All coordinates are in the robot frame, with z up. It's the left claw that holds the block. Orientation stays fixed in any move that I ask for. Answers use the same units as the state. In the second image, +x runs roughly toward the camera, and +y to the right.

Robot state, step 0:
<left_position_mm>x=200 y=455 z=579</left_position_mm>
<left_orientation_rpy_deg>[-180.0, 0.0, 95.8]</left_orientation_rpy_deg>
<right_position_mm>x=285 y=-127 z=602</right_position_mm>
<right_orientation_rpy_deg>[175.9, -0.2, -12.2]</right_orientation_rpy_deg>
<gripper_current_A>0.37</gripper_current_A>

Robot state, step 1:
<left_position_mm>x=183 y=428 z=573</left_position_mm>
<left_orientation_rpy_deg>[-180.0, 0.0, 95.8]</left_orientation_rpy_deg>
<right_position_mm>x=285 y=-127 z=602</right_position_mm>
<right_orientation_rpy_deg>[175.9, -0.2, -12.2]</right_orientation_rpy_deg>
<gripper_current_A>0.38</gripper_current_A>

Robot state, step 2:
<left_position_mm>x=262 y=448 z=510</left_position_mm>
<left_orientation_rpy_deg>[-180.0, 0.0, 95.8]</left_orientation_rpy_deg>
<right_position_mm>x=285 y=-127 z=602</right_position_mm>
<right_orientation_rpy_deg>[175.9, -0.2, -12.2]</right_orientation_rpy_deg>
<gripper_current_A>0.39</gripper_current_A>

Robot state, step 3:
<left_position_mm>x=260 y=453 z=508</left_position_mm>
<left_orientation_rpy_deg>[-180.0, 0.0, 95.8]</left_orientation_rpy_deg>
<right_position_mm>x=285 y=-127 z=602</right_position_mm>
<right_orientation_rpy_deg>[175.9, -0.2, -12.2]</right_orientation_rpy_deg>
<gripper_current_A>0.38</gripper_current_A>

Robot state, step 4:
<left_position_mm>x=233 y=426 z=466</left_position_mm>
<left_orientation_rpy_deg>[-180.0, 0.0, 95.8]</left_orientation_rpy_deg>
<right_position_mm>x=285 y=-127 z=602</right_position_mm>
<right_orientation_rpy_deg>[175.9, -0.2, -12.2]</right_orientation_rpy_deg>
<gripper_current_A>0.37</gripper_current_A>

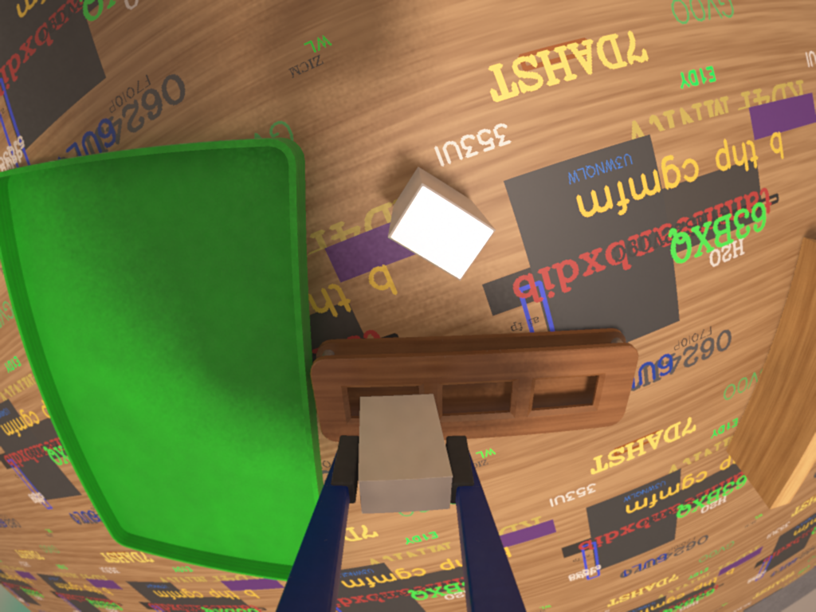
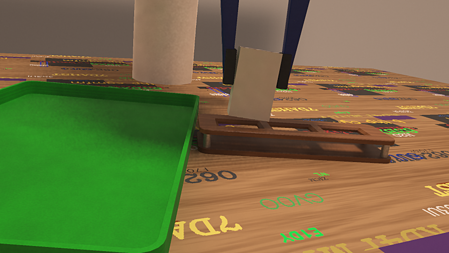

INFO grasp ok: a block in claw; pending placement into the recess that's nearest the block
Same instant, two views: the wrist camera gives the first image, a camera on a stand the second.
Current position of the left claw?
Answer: x=233 y=426 z=466
